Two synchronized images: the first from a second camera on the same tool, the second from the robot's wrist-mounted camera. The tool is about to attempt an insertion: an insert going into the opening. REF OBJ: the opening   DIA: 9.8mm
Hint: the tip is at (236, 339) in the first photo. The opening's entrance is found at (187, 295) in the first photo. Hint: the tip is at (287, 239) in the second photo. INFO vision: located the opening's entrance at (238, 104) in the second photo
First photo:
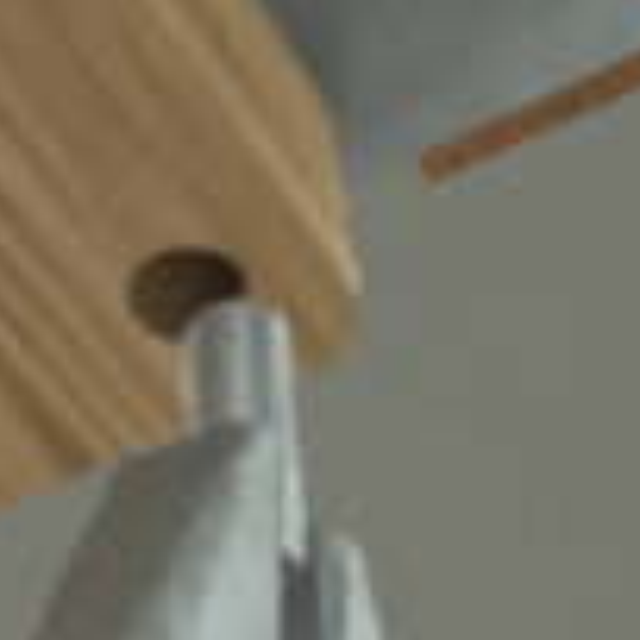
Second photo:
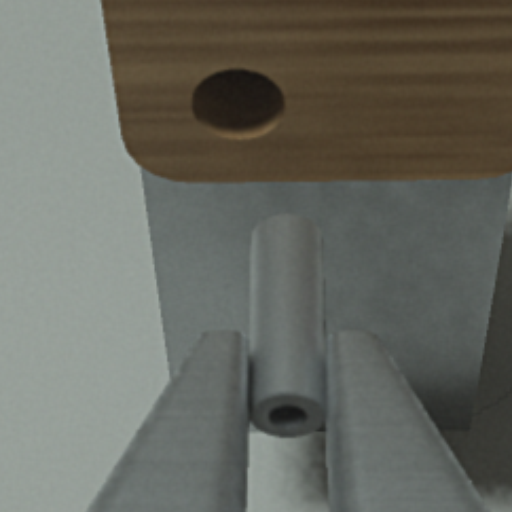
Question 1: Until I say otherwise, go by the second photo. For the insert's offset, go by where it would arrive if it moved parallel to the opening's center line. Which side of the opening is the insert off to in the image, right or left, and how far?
Right, 5 mm
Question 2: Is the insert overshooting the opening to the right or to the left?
right
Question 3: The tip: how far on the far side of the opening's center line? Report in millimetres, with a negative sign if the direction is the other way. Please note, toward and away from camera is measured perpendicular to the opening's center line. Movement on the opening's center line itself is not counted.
6
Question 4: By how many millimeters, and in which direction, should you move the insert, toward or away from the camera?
6 mm toward the camera
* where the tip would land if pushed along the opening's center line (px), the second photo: (286, 146)
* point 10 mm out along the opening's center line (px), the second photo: (236, 174)
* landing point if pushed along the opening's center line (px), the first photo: (225, 220)
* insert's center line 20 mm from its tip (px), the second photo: (287, 397)
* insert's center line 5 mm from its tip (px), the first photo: (239, 388)
